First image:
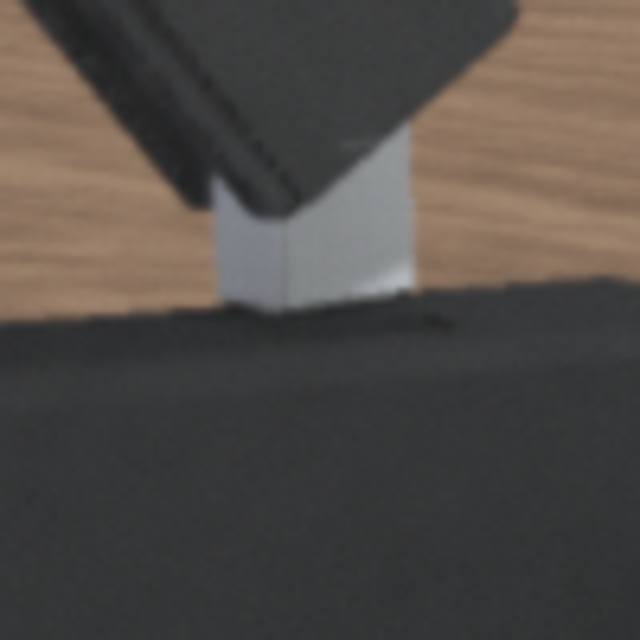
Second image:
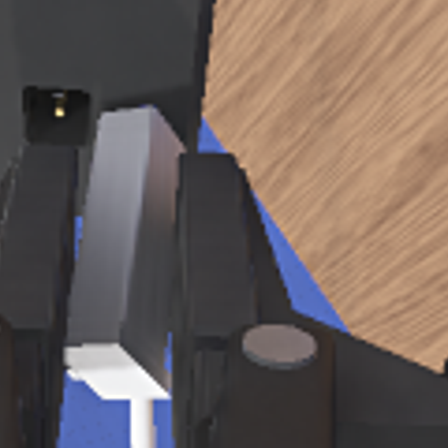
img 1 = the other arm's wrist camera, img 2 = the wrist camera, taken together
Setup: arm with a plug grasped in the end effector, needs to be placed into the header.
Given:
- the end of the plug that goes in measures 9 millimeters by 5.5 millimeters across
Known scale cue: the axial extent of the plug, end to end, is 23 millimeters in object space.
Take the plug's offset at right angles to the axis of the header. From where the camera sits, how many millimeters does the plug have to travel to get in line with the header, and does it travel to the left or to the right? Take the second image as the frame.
8.2 mm, to the left

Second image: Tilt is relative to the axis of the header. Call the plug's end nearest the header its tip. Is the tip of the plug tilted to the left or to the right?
The tip is tilted to the right.

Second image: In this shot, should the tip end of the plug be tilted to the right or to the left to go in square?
It should be tilted to the left.

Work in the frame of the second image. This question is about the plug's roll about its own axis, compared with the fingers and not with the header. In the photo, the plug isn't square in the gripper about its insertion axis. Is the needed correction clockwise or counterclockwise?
Clockwise

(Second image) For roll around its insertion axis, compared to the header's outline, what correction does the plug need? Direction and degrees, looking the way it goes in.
Clockwise 25°

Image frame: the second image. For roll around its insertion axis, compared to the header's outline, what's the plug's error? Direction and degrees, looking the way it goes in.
Counterclockwise 25°

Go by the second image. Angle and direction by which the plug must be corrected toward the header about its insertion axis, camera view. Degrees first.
25° clockwise
